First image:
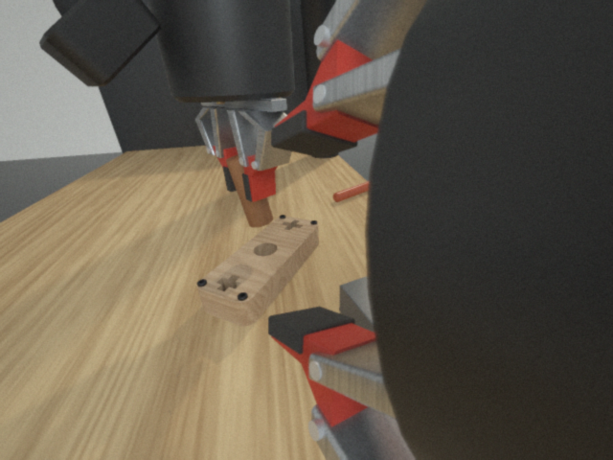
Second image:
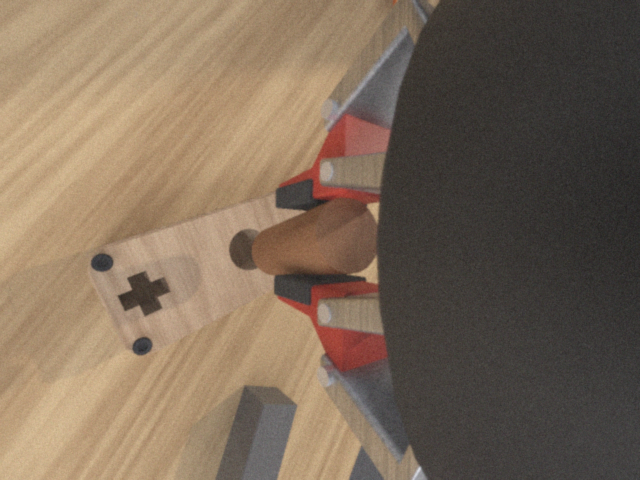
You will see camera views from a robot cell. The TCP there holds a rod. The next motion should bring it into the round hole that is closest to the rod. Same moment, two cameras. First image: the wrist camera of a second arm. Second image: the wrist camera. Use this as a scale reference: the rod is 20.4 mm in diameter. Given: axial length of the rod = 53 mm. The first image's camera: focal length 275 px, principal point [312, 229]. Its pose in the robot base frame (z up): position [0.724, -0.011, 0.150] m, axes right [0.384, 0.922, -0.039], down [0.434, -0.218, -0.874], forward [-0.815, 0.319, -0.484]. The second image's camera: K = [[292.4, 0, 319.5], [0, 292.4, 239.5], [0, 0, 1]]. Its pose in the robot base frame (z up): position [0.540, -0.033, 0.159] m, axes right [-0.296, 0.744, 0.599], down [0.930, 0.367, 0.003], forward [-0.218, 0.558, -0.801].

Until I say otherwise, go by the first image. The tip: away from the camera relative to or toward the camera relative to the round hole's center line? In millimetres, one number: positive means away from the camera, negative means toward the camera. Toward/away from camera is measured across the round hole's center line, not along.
0.0

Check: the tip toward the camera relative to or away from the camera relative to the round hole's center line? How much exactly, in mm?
0.0 mm

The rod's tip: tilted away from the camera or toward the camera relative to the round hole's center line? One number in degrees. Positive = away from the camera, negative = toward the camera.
-2

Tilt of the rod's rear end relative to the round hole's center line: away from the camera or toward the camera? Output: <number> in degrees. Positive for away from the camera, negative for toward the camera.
2

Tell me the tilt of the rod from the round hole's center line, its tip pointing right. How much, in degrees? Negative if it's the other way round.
9

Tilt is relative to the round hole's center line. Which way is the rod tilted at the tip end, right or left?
Right
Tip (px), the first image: [261, 221]
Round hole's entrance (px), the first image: [265, 249]
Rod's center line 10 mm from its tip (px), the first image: [257, 210]
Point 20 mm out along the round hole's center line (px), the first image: [262, 228]
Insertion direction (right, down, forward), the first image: [0.04, 0.87, 0.48]
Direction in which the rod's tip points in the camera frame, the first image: [0.20, 0.86, 0.47]
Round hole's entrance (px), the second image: [249, 249]
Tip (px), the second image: [275, 251]
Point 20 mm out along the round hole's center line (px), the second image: [268, 250]
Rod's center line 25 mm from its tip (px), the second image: [302, 245]
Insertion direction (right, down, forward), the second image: [-0.60, 0.00, 0.80]
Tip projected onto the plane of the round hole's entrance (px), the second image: [249, 249]
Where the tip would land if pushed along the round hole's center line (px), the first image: [265, 249]
